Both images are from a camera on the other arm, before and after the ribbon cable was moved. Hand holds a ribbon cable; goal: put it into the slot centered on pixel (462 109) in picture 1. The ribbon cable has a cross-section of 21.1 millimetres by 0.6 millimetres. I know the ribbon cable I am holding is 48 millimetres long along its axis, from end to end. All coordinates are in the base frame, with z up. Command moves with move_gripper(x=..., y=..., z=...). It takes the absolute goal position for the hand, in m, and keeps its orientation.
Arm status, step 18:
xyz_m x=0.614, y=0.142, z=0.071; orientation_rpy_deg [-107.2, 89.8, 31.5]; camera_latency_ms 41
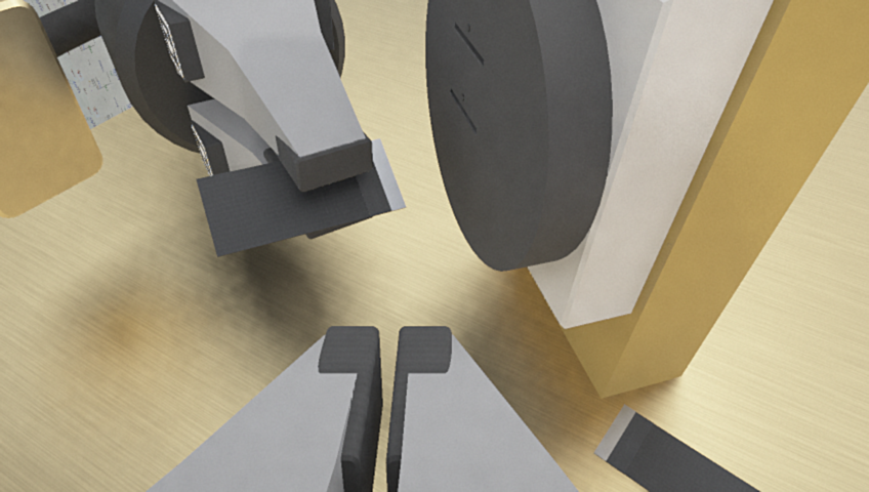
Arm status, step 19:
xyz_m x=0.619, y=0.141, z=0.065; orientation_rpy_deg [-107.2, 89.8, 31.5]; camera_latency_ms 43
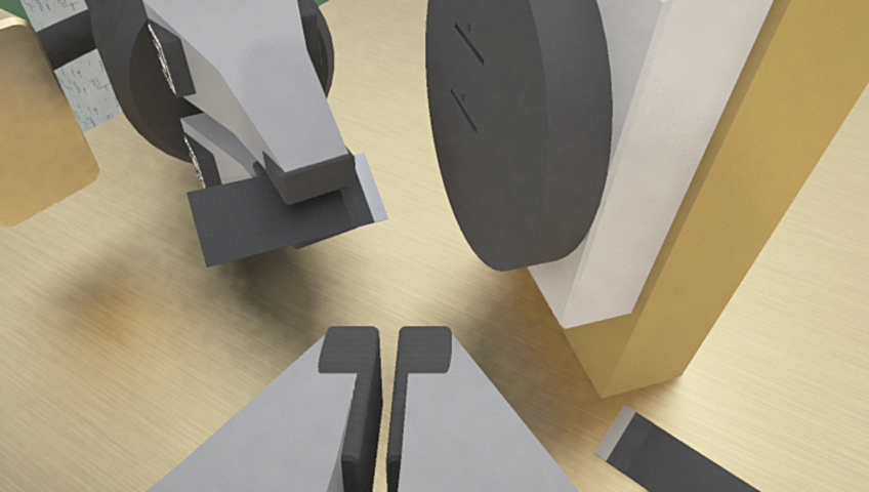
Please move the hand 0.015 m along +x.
move_gripper(x=0.634, y=0.141, z=0.065)
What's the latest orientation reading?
[-107.2, 89.8, 31.5]
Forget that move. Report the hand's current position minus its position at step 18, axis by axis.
x=0.005, y=-0.001, z=-0.006
